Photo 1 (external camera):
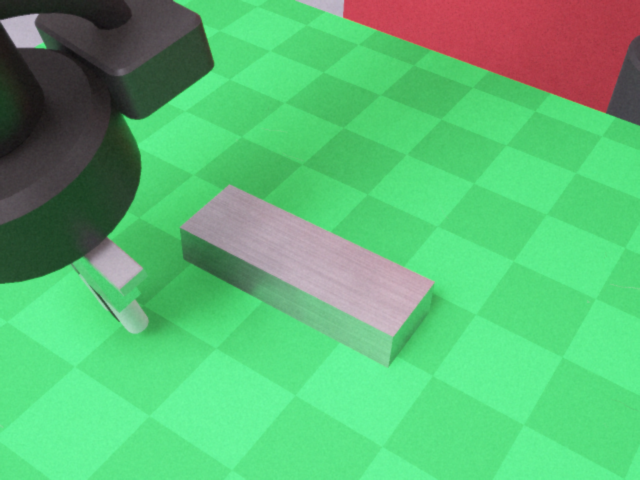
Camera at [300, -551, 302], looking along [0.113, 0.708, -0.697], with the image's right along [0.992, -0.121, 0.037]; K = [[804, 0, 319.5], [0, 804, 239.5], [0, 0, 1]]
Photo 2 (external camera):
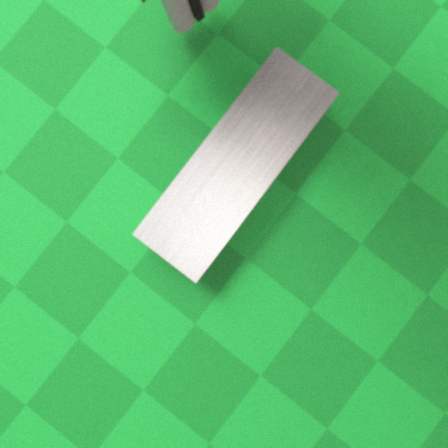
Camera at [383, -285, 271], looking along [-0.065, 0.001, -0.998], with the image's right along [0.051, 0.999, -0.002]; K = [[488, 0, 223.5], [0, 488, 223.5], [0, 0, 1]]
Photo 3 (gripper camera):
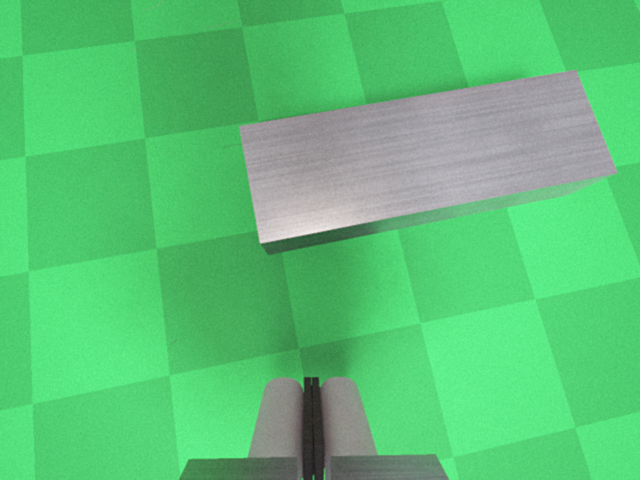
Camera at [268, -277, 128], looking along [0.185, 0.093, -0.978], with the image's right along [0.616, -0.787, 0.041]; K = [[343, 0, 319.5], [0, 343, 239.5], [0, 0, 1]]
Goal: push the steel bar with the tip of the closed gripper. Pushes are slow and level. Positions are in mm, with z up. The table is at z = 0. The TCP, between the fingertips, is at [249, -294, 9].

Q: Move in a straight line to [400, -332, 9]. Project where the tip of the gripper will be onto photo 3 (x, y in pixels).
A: [621, 130]

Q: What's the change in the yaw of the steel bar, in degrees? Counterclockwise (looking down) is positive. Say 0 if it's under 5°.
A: 14

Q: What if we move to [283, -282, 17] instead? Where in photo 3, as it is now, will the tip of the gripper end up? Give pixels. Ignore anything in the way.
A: [347, 284]
